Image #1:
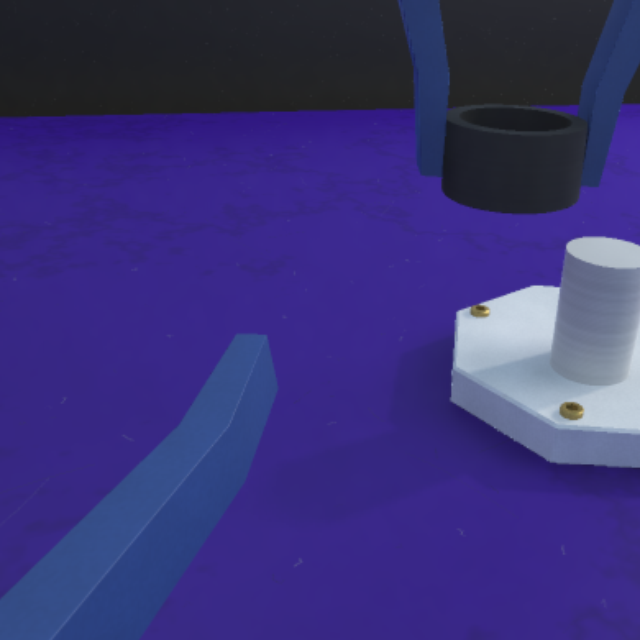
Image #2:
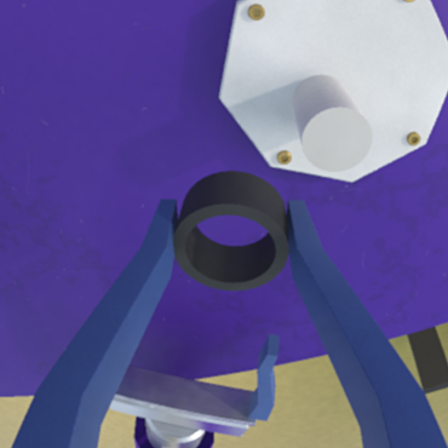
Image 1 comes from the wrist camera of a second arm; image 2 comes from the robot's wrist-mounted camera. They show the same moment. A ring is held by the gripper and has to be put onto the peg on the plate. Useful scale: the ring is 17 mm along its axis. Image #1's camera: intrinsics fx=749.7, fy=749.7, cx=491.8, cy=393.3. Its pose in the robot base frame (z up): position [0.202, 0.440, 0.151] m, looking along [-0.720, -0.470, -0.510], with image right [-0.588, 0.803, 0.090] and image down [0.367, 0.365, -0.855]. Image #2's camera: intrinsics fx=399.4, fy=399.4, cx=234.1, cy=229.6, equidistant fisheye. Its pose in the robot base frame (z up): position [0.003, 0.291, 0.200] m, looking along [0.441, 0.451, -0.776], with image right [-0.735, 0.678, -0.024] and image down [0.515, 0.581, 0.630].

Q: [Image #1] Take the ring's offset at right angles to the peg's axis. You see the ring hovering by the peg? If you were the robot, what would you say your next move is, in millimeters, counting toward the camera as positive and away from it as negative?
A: -26.5 mm
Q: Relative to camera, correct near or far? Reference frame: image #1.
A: Far
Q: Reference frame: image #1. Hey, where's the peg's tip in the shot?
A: (609, 251)
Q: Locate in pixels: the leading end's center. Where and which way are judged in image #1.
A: (510, 192)
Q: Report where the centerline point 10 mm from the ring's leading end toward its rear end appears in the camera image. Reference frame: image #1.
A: (513, 149)
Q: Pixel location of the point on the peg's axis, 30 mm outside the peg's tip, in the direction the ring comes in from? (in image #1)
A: (629, 140)
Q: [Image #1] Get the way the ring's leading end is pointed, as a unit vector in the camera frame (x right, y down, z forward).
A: [-0.06, 0.85, 0.52]
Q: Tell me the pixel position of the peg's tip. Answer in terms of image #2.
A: (337, 141)
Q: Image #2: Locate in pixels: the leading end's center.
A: (233, 215)
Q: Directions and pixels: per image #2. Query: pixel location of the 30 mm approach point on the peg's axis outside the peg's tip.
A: (358, 190)
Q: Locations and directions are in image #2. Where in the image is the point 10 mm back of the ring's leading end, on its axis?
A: (231, 236)
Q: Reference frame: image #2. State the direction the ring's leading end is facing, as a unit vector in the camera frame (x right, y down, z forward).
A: [0.06, -0.63, 0.77]
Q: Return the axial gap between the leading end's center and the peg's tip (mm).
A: 20.3
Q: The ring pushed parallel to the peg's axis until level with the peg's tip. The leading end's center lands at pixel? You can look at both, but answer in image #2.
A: (235, 180)
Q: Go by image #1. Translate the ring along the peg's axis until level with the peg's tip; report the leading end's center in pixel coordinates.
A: (502, 273)
